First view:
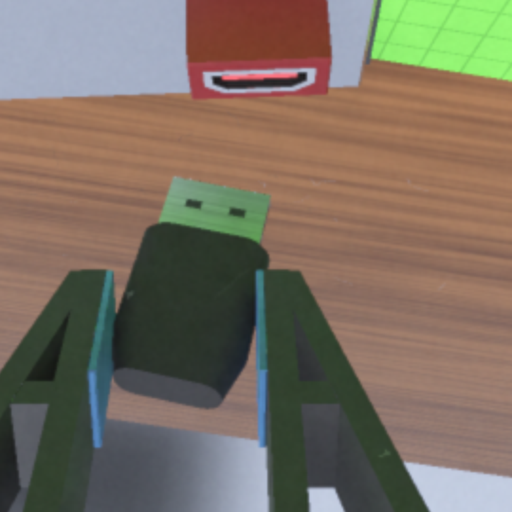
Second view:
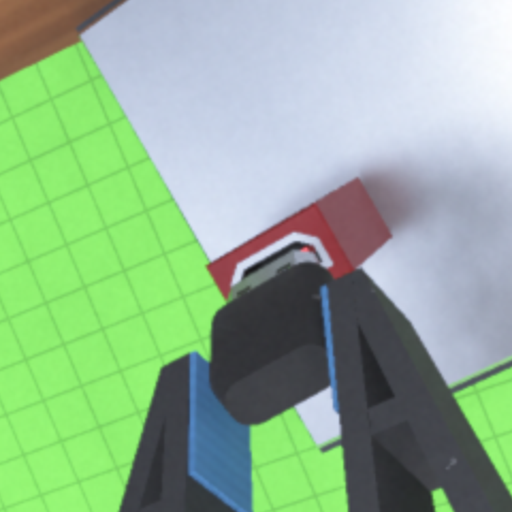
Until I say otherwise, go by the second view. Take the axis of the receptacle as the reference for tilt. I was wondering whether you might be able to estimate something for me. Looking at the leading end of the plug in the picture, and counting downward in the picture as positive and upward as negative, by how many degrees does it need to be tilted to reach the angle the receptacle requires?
+7.9°
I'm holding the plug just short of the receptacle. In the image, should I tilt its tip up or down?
Down
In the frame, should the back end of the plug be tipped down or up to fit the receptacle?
up
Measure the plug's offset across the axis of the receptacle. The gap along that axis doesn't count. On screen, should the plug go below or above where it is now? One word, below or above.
below
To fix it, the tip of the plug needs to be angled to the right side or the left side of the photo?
It needs to be angled to the right side.
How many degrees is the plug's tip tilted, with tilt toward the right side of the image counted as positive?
-21.0°
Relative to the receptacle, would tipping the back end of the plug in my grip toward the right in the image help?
No
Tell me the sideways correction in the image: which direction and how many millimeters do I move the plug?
Left, 5.2 mm
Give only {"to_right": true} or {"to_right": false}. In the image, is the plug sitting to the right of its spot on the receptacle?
{"to_right": true}
